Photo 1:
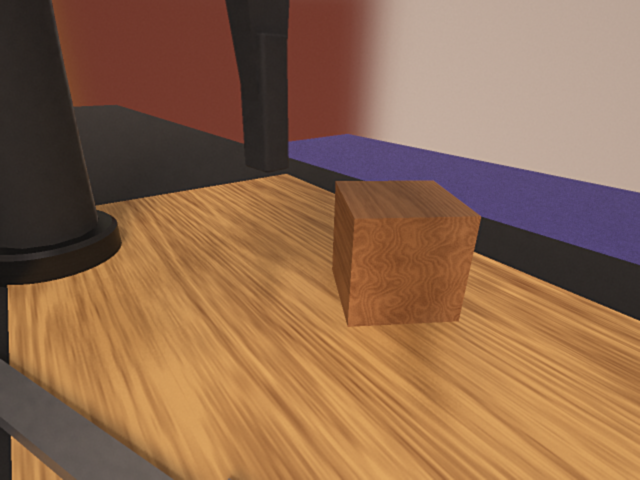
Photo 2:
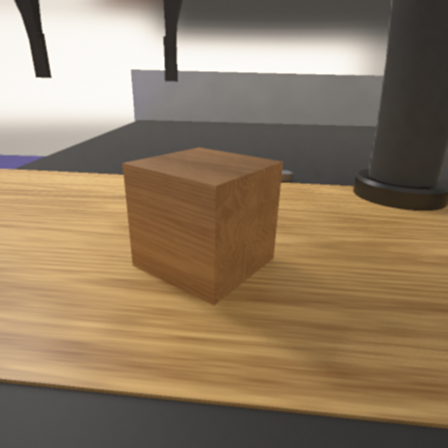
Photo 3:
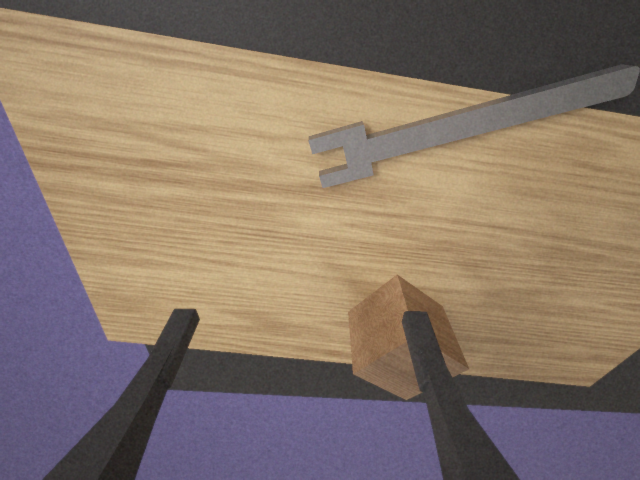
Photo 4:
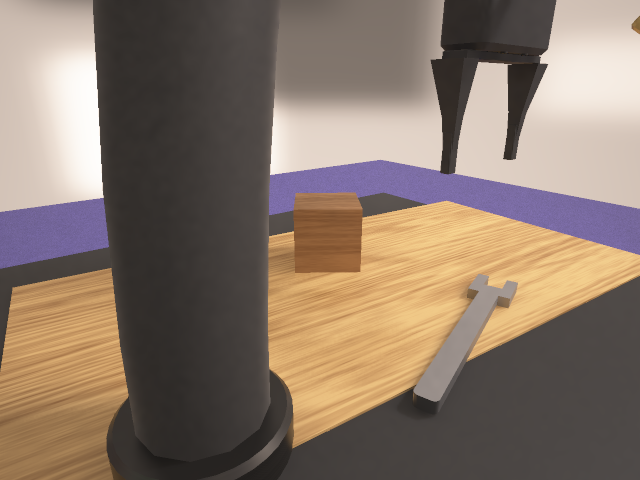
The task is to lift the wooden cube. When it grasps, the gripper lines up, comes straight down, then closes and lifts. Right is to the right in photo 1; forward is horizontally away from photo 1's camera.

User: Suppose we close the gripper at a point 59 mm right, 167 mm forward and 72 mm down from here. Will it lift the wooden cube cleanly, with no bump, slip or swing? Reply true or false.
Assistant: false
